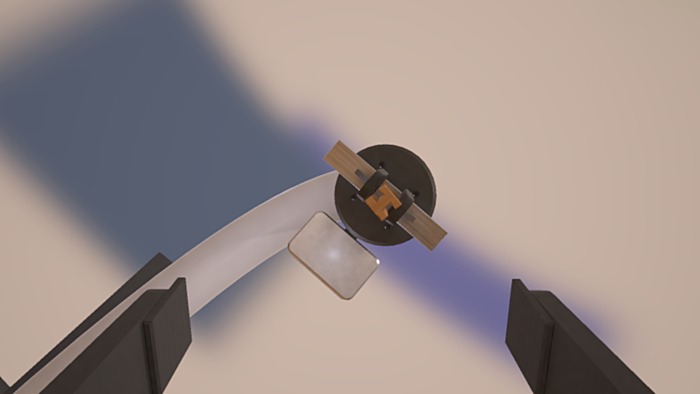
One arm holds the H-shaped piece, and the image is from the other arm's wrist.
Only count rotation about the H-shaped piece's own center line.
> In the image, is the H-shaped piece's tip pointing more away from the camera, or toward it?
Toward
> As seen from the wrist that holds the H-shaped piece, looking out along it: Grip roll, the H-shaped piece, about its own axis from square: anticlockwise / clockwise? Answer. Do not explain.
Anticlockwise
